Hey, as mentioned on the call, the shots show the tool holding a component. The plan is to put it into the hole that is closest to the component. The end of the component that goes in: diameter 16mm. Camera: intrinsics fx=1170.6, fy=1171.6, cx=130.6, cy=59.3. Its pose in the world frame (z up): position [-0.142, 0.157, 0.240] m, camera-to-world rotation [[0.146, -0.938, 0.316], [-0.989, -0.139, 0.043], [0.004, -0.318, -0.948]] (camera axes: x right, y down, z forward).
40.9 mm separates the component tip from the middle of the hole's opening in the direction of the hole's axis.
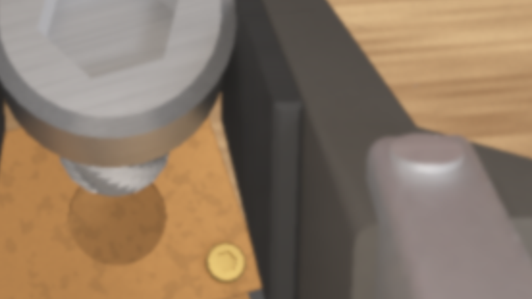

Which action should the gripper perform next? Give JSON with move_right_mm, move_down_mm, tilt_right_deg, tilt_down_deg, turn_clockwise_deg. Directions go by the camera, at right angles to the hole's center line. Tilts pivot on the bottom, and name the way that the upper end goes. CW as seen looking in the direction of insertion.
{"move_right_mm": 0.1, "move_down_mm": 2.4, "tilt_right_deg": 0, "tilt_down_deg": 0, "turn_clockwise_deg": 0}
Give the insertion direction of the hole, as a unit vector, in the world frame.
[0.00, 0.00, -1.00]
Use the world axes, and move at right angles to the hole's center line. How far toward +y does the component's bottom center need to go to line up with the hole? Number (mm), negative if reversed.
-0.5
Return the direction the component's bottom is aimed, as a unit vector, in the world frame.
[0.00, 0.00, -1.00]
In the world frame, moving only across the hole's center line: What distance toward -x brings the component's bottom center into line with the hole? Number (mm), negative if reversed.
2.3
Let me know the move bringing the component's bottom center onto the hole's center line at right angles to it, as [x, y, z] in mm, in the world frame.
[-2.3, -0.5, 0.0]
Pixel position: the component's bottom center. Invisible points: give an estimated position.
(114, 142)
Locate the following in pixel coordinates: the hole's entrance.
(117, 216)
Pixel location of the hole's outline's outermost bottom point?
(117, 265)
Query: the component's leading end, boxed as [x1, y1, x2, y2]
[62, 92, 166, 193]
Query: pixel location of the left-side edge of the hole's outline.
(68, 216)
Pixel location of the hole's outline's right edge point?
(166, 216)
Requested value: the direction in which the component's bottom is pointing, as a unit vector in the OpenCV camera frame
[0.00, 0.32, 0.95]
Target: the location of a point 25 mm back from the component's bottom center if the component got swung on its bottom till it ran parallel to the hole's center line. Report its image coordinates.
(112, 88)
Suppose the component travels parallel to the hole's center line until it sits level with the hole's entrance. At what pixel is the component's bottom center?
(116, 202)
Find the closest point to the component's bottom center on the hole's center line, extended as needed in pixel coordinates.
(115, 159)
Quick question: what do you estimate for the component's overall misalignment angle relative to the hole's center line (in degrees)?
0.0
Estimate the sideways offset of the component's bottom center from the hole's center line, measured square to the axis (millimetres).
2.4
